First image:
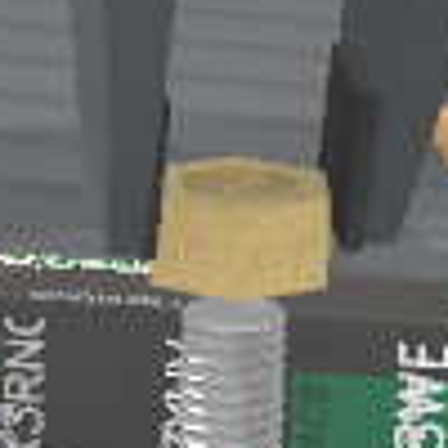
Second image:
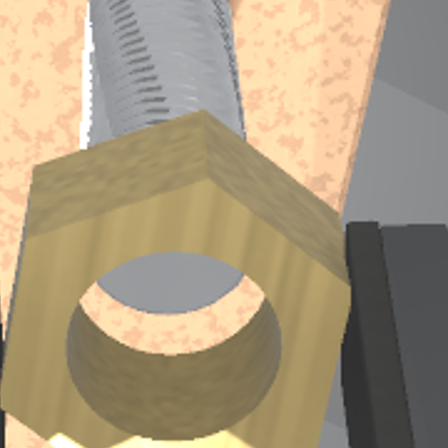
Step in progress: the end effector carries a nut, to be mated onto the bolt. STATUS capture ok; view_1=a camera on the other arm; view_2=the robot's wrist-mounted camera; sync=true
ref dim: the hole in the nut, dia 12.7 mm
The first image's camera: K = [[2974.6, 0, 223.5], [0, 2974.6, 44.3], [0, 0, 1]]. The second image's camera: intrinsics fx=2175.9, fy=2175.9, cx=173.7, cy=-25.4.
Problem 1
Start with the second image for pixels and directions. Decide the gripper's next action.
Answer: It's lined up and straight, so push it straight on.
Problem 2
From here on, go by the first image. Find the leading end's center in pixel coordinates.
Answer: (236, 272)
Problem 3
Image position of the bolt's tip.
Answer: (234, 309)
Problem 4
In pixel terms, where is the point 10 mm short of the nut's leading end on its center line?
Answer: (238, 184)
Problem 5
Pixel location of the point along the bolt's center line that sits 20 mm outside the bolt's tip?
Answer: (240, 134)
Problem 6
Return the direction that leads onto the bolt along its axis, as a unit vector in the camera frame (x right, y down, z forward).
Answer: [-0.03, 0.97, 0.22]
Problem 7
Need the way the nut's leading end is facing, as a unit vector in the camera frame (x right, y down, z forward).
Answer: [-0.03, 0.97, 0.23]
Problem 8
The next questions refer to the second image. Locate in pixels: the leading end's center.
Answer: (171, 266)
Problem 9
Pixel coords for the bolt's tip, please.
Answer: (168, 238)
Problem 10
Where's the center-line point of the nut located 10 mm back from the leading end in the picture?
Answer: (173, 346)
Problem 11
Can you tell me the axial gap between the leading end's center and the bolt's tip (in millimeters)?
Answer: 4.2 mm
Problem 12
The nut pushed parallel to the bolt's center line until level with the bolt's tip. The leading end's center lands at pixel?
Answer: (169, 235)
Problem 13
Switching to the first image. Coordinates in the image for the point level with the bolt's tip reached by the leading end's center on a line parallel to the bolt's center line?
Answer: (234, 308)
